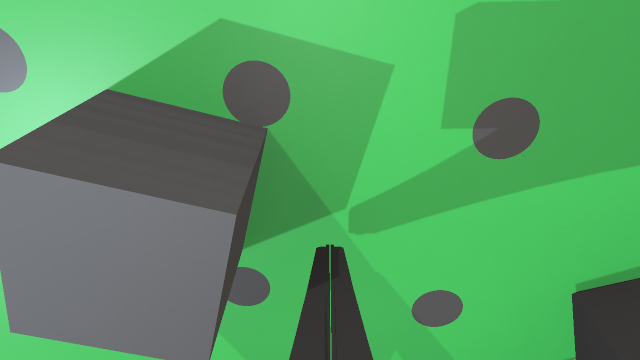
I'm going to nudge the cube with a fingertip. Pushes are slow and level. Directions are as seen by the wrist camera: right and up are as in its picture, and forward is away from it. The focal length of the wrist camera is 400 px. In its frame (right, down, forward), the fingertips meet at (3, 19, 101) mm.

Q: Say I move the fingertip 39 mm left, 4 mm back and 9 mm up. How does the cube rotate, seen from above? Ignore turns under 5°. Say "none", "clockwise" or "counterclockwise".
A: clockwise
